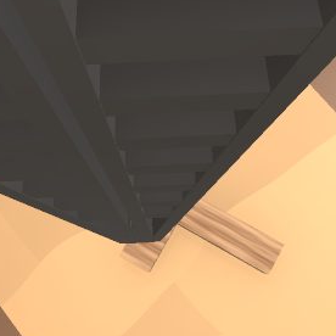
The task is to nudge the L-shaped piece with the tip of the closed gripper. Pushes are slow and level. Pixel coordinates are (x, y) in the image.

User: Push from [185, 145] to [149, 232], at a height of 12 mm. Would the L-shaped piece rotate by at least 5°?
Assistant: Yes
